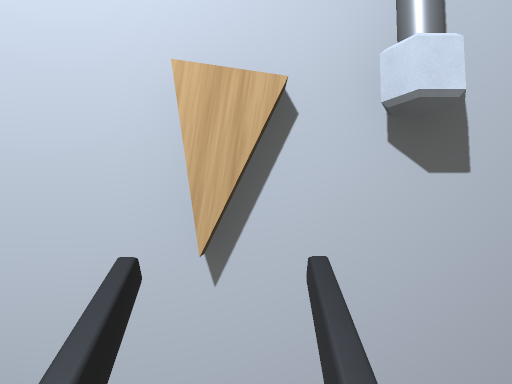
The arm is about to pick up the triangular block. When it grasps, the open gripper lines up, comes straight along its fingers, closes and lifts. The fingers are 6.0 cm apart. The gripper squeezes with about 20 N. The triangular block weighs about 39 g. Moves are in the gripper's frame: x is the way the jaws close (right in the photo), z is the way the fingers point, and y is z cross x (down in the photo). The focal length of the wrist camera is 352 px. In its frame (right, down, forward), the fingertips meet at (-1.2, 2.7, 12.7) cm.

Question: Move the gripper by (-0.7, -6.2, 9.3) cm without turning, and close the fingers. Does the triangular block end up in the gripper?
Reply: No.

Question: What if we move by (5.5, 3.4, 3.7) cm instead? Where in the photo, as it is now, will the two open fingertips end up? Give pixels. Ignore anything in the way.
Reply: (281, 267) and (400, 266)
